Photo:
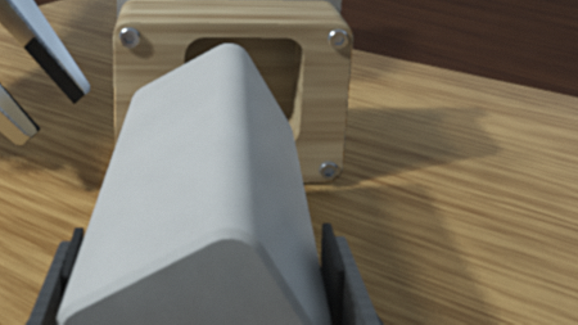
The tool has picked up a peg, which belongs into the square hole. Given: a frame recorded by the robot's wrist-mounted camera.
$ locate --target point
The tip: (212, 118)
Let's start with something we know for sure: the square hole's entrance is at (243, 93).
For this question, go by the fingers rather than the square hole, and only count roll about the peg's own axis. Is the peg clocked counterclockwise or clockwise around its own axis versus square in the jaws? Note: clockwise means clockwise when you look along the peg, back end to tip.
Counterclockwise
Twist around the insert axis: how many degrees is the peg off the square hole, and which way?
31°, counterclockwise
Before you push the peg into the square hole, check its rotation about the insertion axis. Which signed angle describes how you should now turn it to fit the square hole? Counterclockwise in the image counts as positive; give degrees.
-31°
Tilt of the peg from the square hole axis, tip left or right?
Right
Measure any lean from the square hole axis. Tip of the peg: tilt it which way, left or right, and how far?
3° to the left
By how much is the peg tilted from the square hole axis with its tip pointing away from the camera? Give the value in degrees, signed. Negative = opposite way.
+1
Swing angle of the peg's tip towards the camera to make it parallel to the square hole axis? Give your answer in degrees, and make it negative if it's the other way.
+1
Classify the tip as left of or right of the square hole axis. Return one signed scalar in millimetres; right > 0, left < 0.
-10.9
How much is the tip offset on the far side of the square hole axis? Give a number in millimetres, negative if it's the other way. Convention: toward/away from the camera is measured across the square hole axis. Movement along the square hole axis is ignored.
-3.2
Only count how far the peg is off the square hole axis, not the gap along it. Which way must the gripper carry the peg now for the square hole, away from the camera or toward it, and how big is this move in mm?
Away from the camera, 3.2 mm.
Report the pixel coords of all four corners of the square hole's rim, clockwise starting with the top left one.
(184, 36), (305, 37), (298, 147), (183, 147)
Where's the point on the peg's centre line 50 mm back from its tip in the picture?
(208, 205)
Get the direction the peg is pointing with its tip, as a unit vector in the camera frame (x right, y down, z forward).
[-0.01, -0.25, 0.97]
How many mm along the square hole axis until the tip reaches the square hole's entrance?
23.0 mm
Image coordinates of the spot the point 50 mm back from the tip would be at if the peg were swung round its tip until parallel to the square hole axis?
(220, 207)
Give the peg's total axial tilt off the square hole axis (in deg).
3°
